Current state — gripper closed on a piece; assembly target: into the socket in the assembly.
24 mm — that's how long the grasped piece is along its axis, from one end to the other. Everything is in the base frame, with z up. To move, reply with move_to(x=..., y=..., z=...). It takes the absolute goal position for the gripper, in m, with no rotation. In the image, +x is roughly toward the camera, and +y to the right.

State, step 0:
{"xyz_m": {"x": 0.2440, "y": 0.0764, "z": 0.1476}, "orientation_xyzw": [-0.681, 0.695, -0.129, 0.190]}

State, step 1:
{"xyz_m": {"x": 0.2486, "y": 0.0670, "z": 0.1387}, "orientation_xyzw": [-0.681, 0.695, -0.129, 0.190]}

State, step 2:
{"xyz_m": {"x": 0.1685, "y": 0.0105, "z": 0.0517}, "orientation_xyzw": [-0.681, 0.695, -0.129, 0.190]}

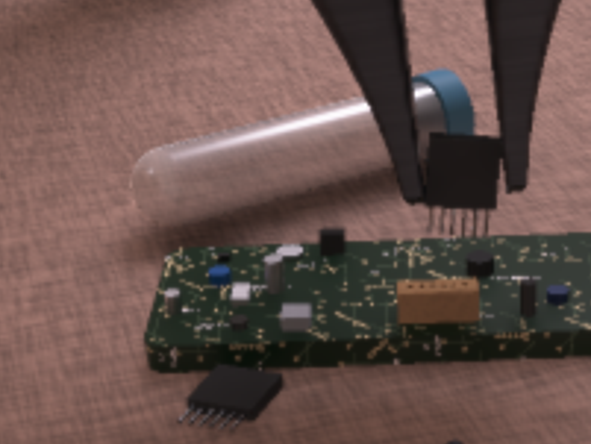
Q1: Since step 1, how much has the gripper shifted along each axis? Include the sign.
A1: {"x": -0.0801, "y": -0.0565, "z": -0.0870}
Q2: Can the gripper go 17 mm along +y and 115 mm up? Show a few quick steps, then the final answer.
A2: Now at {"x": 0.1685, "y": 0.0105, "z": 0.0517}
Move by {"x": 0.0000, "y": 0.0170, "z": 0.1150}
x: 0.1685 + 0.0000 = 0.1685
y: 0.0105 + 0.0170 = 0.0275
z: 0.0517 + 0.1150 = 0.1667
Answer: move_to(x=0.1685, y=0.0275, z=0.1667)
